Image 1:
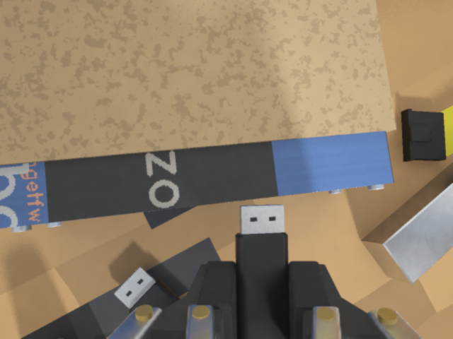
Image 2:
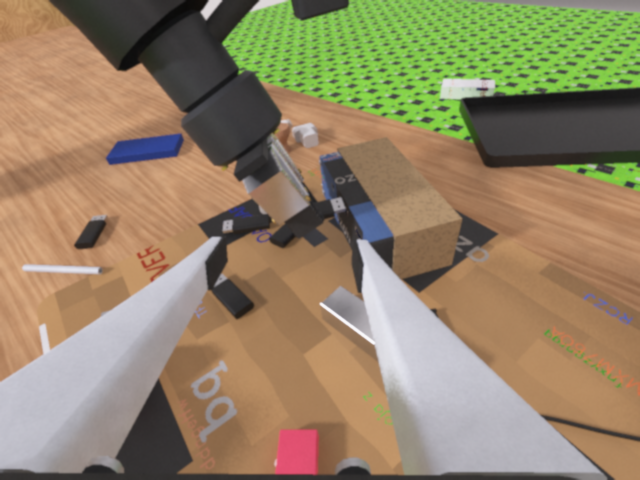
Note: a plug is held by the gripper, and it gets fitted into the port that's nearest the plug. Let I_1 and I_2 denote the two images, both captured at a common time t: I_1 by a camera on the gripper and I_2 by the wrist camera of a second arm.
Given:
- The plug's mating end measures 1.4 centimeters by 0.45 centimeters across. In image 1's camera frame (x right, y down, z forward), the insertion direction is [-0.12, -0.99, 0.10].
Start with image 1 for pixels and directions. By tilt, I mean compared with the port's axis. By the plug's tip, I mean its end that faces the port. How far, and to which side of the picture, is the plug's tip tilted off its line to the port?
6° to the right
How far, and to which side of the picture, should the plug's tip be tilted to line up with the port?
6° to the left
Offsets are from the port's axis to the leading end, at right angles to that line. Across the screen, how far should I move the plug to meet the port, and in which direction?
6.8 mm to the left
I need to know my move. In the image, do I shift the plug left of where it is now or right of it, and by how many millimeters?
Left of it, 6.8 mm
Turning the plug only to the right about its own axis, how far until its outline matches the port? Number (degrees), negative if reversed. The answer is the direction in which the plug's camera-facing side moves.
-2
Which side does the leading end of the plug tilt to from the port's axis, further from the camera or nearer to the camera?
Nearer
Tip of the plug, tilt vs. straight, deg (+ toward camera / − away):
3°
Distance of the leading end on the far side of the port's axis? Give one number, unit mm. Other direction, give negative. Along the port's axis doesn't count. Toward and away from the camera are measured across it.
-7.7
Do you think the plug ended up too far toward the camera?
Yes
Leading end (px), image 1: [260, 205]
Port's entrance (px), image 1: [239, 200]
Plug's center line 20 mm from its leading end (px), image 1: [262, 267]
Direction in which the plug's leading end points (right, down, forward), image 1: [-0.02, -1.00, 0.04]
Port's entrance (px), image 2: [344, 209]
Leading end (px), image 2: [343, 204]
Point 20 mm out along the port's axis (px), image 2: [320, 215]
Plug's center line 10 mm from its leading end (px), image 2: [331, 208]
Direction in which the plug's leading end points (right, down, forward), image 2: [0.97, -0.24, 0.02]
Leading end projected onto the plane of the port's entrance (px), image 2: [346, 204]
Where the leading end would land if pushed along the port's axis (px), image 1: [260, 198]
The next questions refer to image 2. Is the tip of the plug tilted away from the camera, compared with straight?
No
